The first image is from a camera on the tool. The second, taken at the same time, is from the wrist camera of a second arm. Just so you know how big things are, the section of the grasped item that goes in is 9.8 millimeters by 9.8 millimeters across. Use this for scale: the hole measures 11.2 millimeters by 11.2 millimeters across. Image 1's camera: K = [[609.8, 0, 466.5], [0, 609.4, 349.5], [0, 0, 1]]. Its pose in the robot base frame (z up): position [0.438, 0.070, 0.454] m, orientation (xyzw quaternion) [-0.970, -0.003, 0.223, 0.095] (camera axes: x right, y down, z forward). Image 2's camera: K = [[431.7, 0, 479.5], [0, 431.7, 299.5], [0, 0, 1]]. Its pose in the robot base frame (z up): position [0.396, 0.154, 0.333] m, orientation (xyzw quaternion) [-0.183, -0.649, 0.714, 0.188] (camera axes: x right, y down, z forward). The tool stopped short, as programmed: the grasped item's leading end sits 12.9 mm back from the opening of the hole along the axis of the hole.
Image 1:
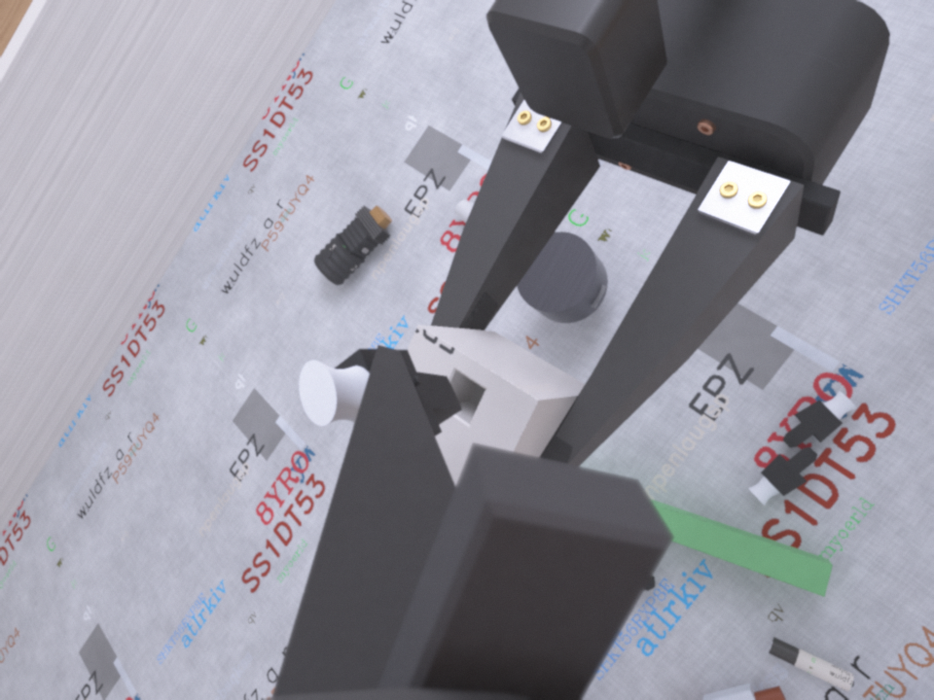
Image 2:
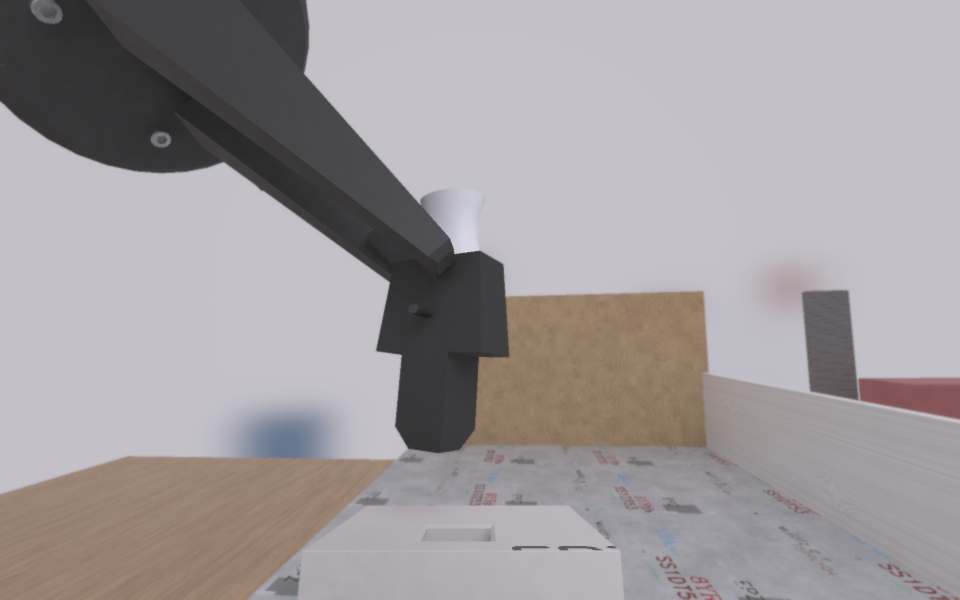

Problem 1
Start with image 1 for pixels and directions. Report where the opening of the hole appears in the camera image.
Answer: (461, 397)
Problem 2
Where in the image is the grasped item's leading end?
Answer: (447, 403)
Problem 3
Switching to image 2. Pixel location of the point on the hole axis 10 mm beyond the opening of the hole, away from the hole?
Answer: (458, 466)
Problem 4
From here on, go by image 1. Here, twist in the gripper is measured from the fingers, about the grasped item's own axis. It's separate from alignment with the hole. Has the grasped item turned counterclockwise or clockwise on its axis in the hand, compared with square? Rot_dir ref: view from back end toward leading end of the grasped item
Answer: clockwise
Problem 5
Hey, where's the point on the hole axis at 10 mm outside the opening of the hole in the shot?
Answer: (441, 398)
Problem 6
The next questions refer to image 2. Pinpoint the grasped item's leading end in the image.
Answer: (434, 449)
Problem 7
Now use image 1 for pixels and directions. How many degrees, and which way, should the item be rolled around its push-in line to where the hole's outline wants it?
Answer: 31° counterclockwise.
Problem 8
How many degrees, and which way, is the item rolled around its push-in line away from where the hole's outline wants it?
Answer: 31° clockwise.
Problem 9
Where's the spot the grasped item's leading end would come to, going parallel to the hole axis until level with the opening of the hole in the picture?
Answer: (474, 400)
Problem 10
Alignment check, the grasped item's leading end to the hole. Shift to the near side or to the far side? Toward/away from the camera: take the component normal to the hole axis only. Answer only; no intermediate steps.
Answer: far side
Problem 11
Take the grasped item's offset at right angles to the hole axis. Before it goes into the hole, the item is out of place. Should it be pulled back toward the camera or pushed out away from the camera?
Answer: Pushed out
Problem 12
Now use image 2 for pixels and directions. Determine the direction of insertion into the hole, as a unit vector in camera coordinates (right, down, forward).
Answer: [0.00, 0.96, -0.28]
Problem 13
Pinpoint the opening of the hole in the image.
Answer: (457, 532)
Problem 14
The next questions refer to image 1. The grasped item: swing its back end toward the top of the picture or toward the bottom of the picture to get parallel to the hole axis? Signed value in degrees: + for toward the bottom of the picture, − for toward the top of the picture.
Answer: +6
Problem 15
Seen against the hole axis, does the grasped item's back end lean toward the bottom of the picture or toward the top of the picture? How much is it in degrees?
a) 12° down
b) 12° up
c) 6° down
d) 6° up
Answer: d
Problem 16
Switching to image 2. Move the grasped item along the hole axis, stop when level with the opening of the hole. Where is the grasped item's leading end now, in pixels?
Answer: (431, 533)
